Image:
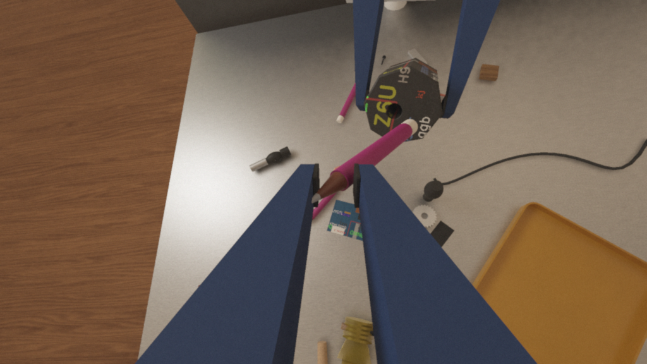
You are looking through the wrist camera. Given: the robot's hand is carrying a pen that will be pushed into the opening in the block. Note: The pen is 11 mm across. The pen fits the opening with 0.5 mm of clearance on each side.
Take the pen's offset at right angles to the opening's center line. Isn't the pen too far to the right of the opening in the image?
Yes
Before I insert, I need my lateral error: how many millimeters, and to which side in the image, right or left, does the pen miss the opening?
15.0 mm, right
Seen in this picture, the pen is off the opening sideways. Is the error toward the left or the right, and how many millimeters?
Toward the right, 15.0 mm
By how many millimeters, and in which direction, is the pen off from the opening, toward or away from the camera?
3.7 mm away from the camera
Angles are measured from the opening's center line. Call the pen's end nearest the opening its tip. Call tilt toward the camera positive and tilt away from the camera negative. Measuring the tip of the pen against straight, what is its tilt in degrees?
+4.6°
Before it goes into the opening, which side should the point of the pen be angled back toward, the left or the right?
It should be angled back toward the left.
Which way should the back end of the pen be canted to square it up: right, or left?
It should be canted right.
